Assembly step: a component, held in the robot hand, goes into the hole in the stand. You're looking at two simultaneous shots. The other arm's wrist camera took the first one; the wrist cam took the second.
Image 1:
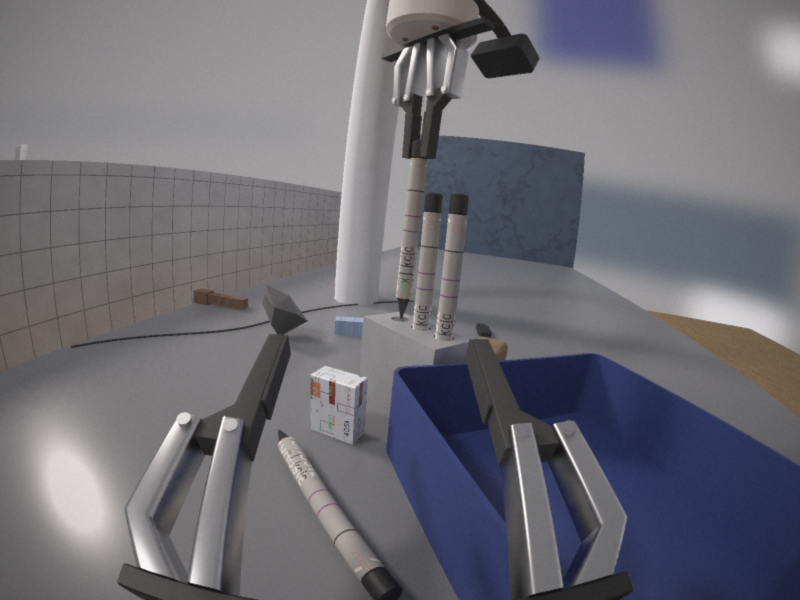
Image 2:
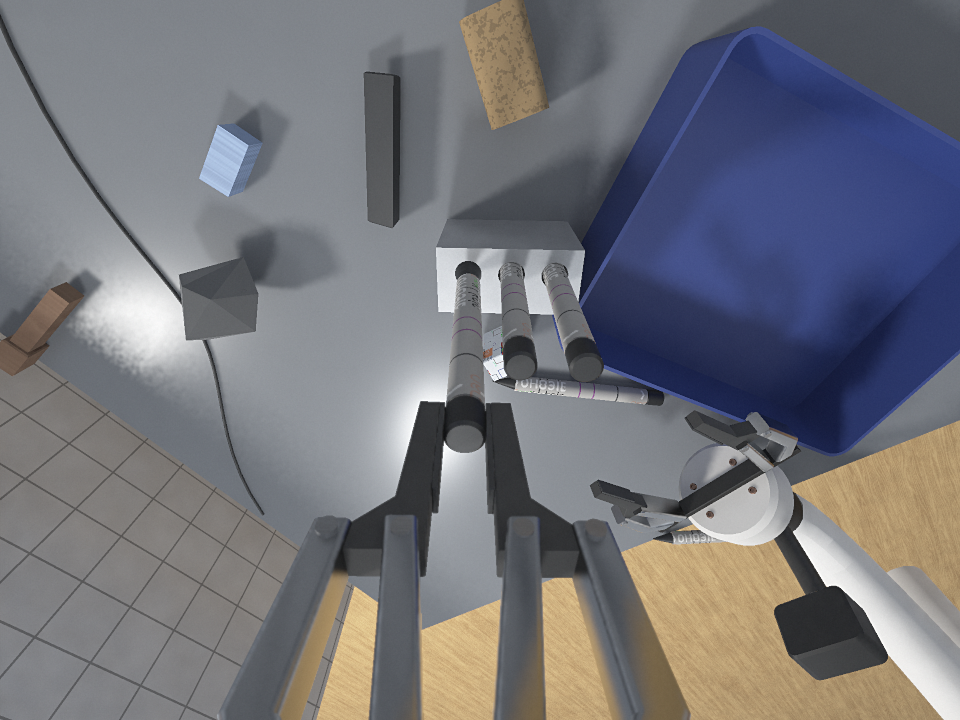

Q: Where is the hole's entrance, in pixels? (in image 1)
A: [400, 318]
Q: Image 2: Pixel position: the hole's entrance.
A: [468, 273]
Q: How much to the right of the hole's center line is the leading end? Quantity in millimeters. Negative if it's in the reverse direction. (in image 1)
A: 0.6
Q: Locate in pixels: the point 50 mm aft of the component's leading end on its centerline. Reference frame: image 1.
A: [408, 255]
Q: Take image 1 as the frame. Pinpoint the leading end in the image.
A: [401, 318]
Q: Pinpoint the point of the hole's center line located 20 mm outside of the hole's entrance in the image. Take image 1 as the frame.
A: [402, 293]
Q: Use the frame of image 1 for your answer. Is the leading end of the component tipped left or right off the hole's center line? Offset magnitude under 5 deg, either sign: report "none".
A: none
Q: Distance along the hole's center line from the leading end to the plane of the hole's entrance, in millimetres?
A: 0.2 mm
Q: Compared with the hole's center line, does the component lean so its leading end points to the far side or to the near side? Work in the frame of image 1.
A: far side
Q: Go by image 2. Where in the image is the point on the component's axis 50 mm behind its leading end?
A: [467, 311]
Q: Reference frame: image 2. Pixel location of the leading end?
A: [468, 272]
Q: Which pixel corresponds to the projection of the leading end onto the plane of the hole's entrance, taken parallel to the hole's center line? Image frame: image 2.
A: [468, 272]
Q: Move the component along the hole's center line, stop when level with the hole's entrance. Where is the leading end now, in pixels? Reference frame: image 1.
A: [401, 318]
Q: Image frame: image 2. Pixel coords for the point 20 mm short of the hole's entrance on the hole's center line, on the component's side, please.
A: [466, 287]
